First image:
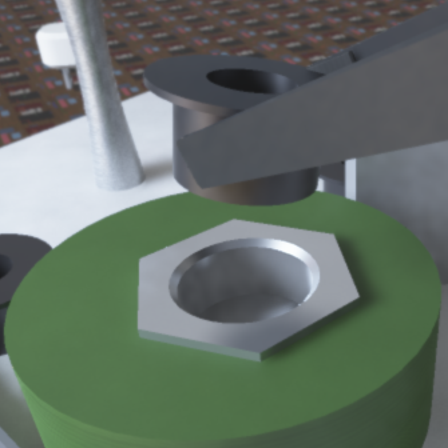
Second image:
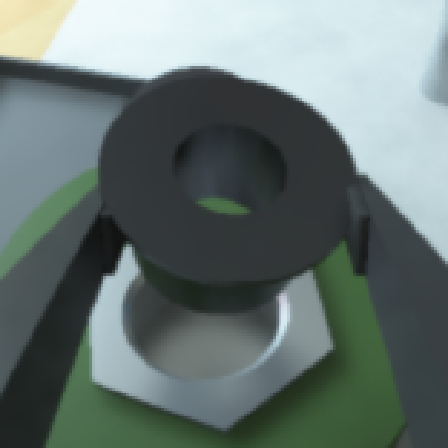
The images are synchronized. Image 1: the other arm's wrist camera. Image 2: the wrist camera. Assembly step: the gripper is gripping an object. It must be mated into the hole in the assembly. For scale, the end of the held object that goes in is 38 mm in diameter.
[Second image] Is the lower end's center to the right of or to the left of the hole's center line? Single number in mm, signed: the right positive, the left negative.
4.1
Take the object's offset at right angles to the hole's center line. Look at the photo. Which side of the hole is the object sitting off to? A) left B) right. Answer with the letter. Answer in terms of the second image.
B
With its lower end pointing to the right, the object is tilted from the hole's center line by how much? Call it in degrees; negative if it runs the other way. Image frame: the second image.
-8
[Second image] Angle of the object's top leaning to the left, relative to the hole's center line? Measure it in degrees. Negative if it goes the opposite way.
-8
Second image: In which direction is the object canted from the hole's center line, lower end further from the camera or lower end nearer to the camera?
Further
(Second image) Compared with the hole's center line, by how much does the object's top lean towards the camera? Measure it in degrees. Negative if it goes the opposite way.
6
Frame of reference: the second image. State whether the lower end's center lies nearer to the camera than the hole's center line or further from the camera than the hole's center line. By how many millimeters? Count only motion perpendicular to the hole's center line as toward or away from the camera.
1.8 mm nearer
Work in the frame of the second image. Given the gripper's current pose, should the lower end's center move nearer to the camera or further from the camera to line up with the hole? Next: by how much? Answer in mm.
1.8 mm further
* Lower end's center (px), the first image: (246, 176)
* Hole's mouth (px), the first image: (244, 277)
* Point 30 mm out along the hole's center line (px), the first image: (233, 182)
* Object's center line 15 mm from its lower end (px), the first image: (250, 120)
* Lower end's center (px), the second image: (216, 238)
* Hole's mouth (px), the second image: (204, 308)
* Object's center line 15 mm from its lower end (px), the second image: (224, 198)
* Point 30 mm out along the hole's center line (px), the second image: (197, 234)
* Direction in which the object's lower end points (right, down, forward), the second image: [-0.15, 0.65, 0.75]
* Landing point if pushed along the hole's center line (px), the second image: (221, 313)
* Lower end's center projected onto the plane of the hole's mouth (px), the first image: (257, 270)
